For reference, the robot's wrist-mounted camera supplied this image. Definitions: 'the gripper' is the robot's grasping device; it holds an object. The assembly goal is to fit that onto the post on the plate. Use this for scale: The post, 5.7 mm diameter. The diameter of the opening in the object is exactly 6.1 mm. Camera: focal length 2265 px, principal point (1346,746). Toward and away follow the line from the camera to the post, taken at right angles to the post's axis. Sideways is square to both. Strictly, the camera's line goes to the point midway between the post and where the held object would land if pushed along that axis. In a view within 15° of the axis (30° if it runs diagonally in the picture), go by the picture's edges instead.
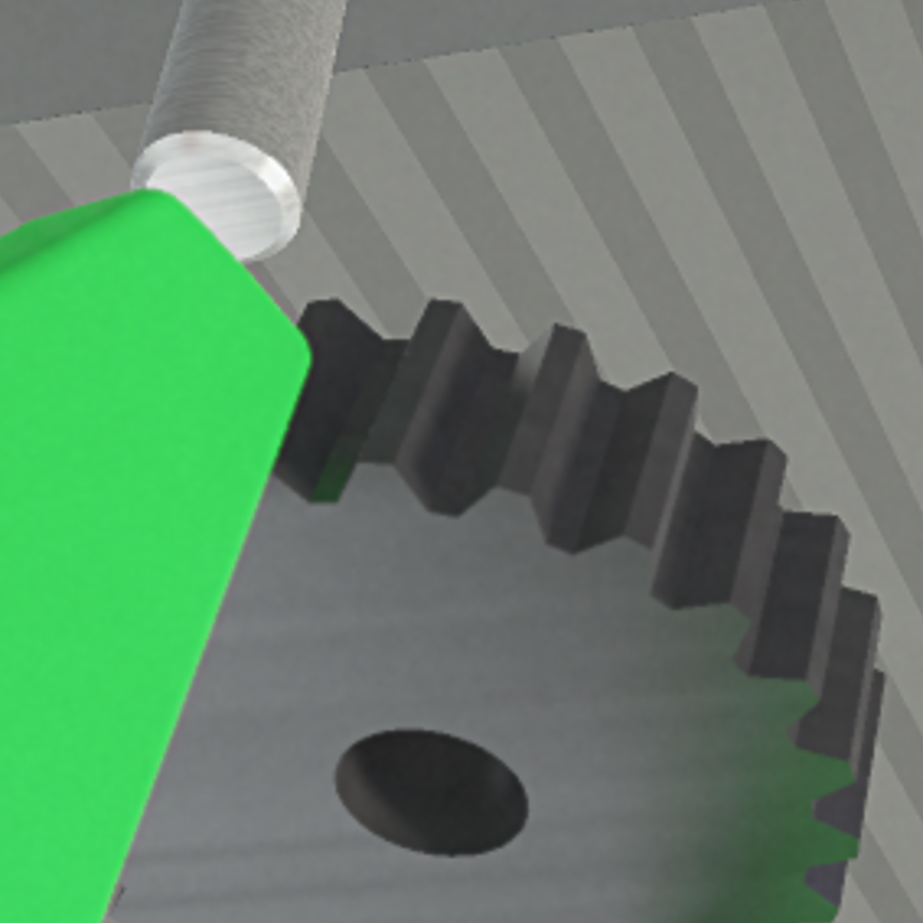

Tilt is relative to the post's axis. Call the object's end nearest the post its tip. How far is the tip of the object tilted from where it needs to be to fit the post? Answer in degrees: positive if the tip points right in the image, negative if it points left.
+9°
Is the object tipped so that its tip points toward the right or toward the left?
Its tip points toward the right.
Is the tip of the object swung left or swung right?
It's swung right.
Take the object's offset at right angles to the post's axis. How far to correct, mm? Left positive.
11.2 mm
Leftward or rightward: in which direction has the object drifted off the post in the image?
Rightward
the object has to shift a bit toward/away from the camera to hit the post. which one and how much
toward, 3.0 mm
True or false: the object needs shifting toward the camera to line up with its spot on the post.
True
